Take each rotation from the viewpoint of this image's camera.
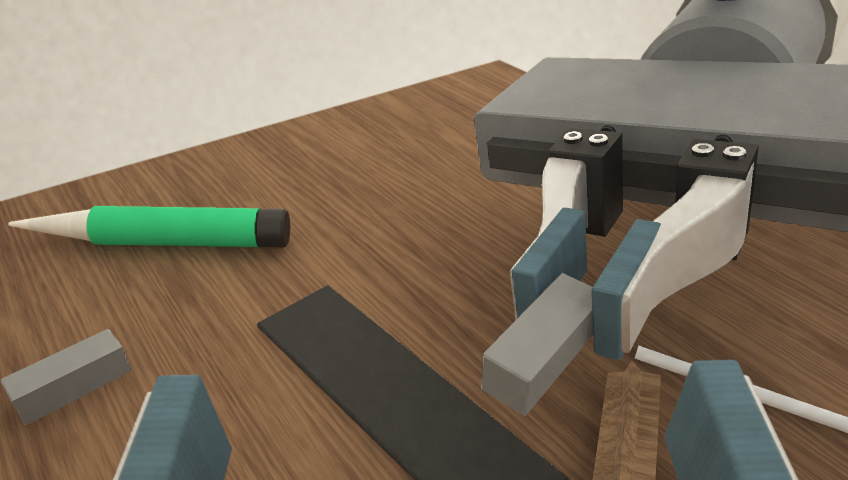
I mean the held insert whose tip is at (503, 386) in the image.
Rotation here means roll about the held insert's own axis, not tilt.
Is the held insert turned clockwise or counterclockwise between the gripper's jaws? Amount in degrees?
11° clockwise
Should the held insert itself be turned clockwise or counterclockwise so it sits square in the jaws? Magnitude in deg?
11° counterclockwise
